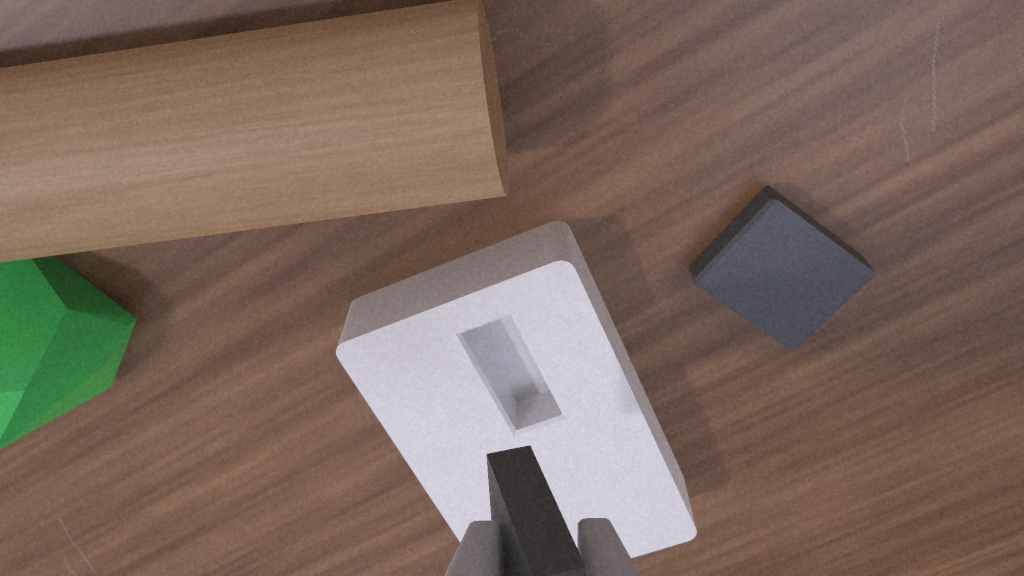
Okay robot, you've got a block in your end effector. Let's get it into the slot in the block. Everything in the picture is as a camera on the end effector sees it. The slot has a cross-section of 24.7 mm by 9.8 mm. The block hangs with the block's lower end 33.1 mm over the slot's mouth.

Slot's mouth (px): (513, 377)
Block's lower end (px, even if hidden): (510, 503)
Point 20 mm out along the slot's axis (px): (513, 449)
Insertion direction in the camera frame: [0.01, -0.51, 0.86]
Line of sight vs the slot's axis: 36 degrees
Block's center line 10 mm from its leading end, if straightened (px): (510, 554)
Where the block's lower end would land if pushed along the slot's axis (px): (511, 374)
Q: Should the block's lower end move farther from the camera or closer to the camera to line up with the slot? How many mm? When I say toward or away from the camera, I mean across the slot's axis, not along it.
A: Farther, 1 mm
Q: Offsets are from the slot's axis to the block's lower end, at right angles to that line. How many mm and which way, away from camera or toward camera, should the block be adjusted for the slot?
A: 1 mm away from the camera.
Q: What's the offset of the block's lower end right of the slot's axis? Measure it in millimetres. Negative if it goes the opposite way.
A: 0
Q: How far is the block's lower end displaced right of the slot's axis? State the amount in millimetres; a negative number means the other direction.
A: 0
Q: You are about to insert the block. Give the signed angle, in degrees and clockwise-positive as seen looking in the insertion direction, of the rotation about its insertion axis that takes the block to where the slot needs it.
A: -22°
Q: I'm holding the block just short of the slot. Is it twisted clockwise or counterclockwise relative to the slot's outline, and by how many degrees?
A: Clockwise, 22 degrees.
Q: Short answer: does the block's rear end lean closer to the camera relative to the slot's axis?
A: Yes
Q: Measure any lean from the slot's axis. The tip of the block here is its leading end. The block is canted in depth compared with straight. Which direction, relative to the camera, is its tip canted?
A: Away from the camera
